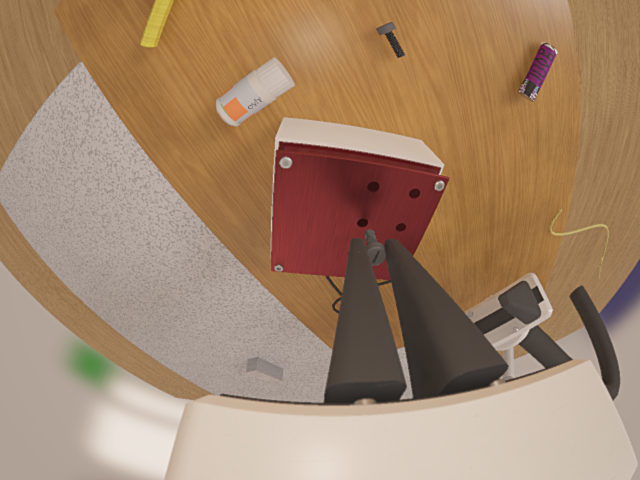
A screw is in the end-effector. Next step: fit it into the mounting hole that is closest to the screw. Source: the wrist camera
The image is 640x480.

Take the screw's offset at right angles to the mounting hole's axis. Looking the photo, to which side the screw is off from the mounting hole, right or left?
Right

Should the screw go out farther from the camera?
No

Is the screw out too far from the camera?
Yes

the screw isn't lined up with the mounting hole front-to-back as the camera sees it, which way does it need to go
forward, toward the camera

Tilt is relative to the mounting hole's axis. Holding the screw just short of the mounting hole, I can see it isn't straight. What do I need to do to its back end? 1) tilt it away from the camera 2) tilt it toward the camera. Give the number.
1
